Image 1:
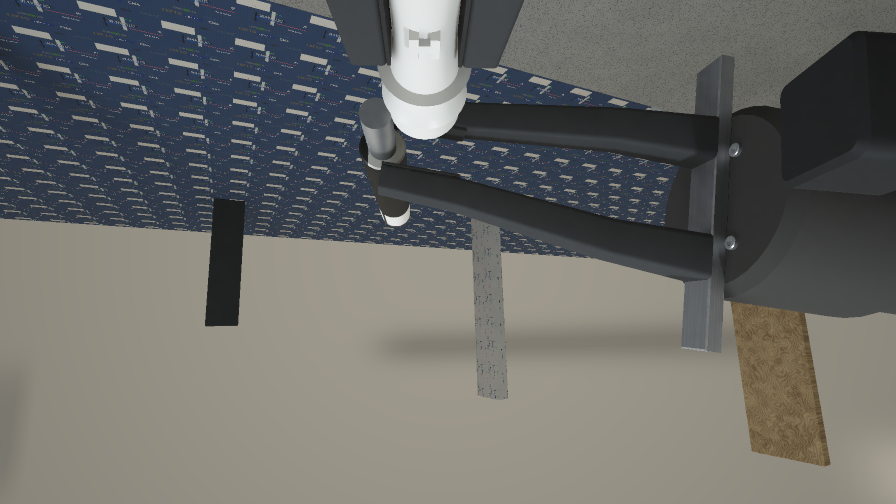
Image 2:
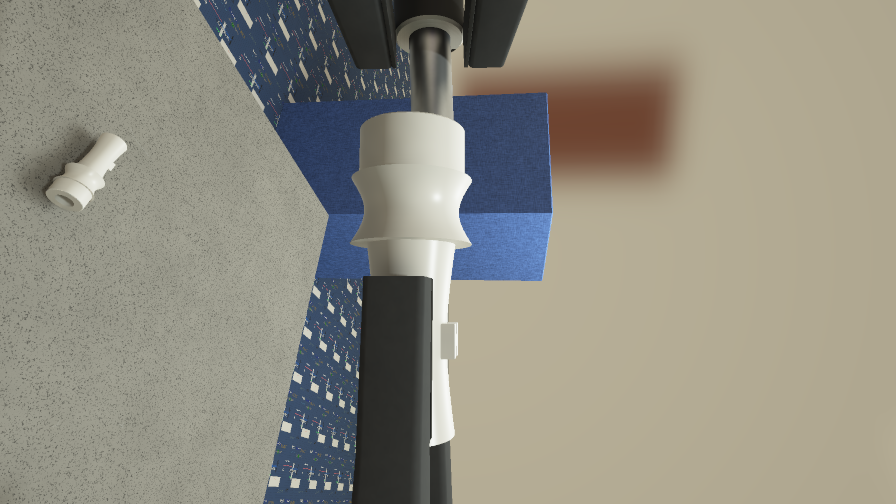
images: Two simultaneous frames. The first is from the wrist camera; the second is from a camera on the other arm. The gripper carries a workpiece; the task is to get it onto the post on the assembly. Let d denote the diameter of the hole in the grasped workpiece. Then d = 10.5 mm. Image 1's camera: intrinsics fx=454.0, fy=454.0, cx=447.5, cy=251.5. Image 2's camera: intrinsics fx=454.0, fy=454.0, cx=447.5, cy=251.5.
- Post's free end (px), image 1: (375, 113)
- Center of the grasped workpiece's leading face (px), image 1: (424, 107)
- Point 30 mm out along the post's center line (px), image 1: (363, 55)
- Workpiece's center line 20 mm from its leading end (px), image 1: (424, 68)
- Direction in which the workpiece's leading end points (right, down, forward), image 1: [-0.05, 0.17, 0.98]
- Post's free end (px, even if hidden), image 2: (433, 152)
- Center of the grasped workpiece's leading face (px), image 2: (412, 131)
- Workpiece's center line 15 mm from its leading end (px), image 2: (411, 206)
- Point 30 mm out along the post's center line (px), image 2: (437, 284)
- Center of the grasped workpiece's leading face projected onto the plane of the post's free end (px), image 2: (412, 128)
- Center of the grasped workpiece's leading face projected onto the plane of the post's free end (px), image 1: (424, 108)
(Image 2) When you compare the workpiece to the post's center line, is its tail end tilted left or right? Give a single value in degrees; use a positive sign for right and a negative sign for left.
-2
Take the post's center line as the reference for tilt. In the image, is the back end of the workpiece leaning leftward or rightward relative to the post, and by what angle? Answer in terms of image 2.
Leftward, 2°
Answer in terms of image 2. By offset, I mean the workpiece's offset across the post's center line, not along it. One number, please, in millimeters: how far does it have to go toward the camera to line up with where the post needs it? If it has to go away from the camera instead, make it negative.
-13.8 mm
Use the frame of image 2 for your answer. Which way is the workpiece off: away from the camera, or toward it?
toward
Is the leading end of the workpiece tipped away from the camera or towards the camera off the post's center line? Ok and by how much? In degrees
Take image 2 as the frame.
1 degree towards
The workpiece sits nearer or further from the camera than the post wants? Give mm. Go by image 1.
Further, 0.7 mm.
